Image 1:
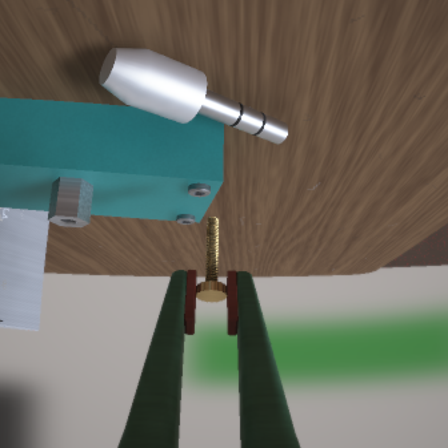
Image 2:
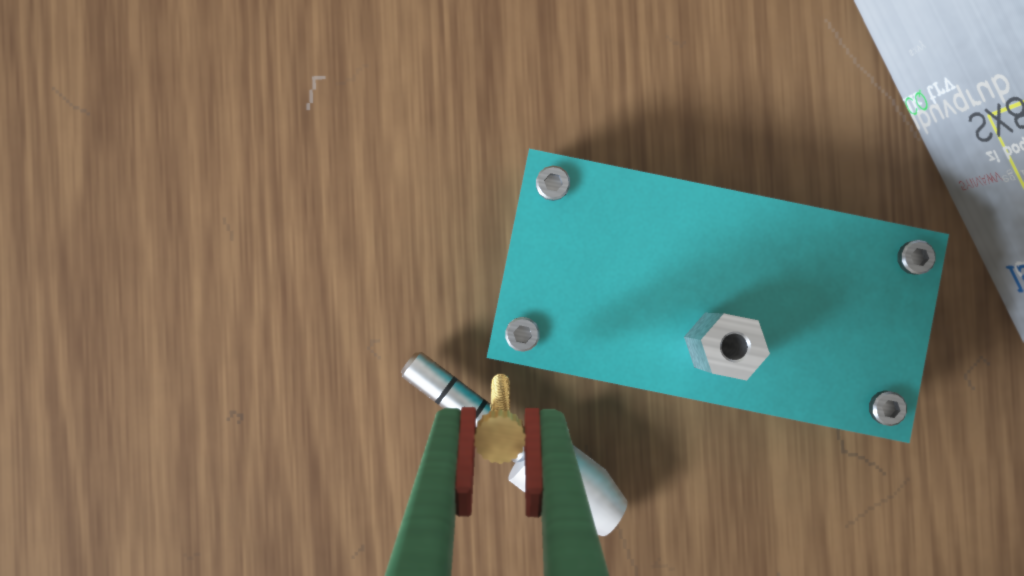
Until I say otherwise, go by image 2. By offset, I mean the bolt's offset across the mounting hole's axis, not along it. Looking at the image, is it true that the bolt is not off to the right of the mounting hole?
Yes

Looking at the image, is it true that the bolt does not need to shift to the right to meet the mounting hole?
No

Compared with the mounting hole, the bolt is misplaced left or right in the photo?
Left

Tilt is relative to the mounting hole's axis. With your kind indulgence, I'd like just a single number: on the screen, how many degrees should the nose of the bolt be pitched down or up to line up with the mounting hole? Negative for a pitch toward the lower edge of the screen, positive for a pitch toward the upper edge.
-16°

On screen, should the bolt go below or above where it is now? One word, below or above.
above
